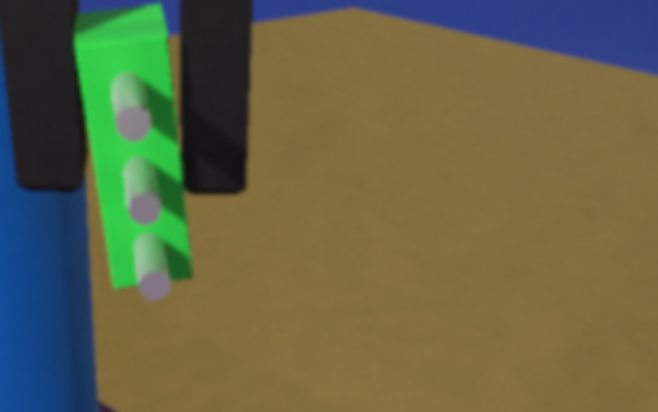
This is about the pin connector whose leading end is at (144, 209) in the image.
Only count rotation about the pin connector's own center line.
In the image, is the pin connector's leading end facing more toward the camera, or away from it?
toward

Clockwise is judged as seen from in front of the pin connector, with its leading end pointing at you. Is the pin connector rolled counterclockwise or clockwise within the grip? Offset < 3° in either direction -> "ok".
counterclockwise
